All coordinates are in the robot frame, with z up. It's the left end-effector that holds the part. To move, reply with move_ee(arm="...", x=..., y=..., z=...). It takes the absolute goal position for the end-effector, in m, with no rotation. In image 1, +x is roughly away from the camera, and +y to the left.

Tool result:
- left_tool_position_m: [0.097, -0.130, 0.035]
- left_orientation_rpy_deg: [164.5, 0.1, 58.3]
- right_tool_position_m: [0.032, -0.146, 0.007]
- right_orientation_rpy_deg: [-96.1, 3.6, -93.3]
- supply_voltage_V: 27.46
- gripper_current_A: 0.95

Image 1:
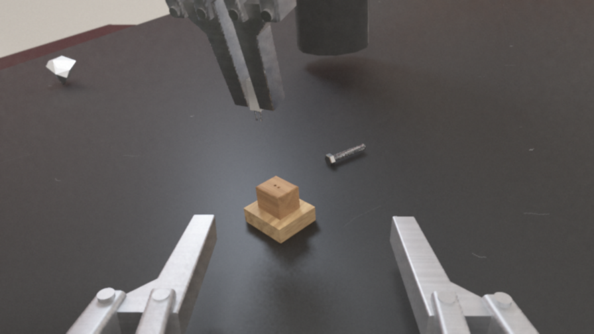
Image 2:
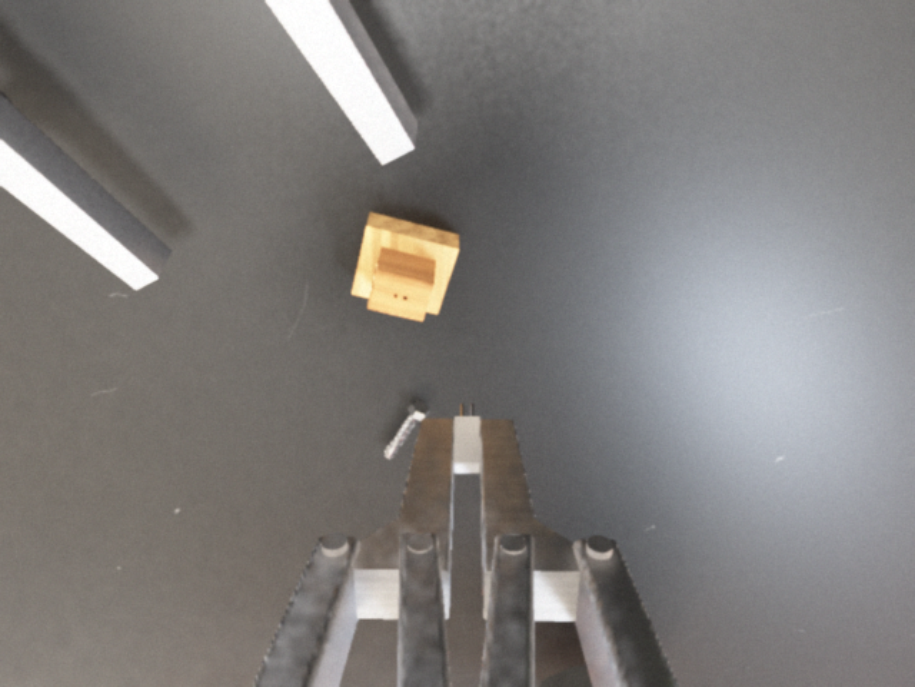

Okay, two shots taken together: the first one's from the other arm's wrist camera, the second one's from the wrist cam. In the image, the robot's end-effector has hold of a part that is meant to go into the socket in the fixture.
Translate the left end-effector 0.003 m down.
move_ee(arm="left", x=0.097, y=-0.130, z=0.032)
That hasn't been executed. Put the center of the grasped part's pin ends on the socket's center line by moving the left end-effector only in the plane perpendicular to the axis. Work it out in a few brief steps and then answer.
Now at [0.097, -0.130, 0.035]
Move by [-0.024, -0.007, 0.000]
x: 0.097 - 0.024 = 0.073
y: -0.130 - 0.007 = -0.137
z: 0.035 + 0.000 = 0.035
Answer: move_ee(arm="left", x=0.073, y=-0.137, z=0.035)
